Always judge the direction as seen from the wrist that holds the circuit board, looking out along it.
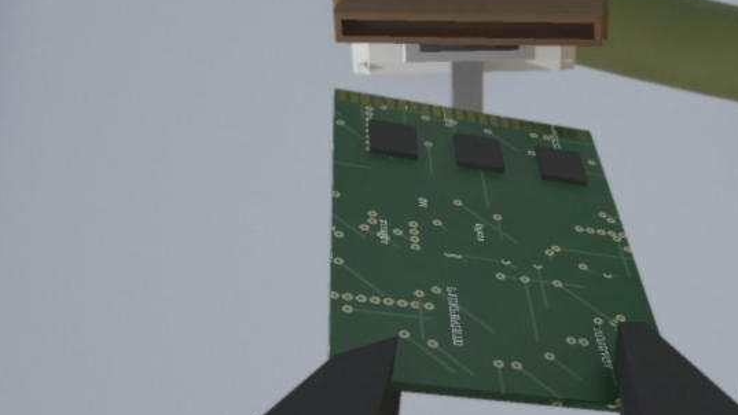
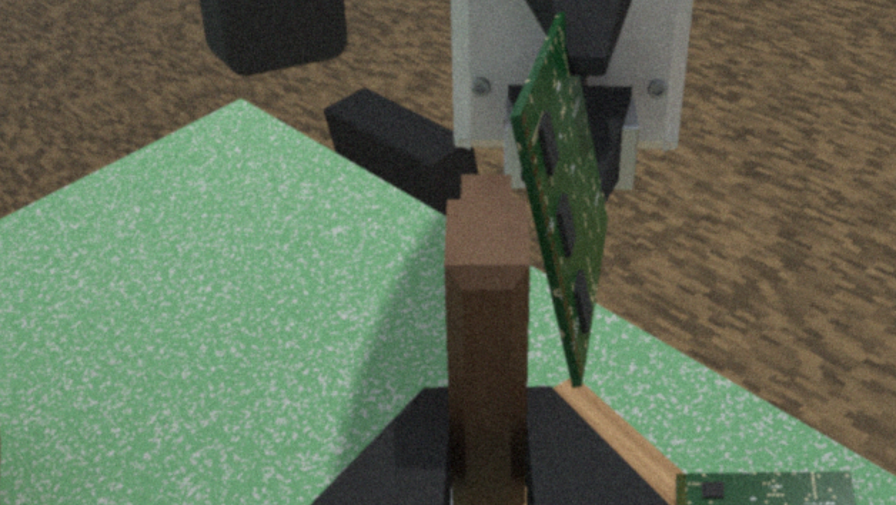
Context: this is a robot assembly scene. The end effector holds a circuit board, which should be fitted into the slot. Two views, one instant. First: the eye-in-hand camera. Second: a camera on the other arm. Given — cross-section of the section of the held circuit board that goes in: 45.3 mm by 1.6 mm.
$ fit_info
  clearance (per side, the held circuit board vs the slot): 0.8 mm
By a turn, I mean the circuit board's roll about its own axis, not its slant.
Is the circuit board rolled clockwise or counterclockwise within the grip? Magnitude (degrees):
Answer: 14° clockwise
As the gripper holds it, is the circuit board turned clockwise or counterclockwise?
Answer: clockwise
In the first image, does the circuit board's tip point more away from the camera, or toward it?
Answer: away
